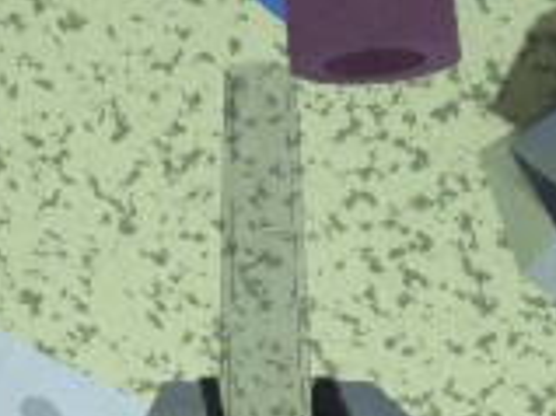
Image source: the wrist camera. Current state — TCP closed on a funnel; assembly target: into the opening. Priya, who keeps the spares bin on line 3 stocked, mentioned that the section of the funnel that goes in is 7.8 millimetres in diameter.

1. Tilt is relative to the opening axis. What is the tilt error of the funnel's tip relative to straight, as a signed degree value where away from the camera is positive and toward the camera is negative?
+6°
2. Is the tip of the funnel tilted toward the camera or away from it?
away
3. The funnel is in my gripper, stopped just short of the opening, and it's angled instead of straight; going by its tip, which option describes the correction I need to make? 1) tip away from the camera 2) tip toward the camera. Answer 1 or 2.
2
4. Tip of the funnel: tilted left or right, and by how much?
Right by 2°
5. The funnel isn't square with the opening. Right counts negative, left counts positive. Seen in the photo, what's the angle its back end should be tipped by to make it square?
-2°
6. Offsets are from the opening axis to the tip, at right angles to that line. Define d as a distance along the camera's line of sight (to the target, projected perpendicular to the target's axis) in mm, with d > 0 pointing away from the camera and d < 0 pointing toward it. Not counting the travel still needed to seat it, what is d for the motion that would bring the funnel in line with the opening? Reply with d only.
2
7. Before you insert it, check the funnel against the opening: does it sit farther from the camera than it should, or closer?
Closer
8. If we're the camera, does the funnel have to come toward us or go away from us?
away from us
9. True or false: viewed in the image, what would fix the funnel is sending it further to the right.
True
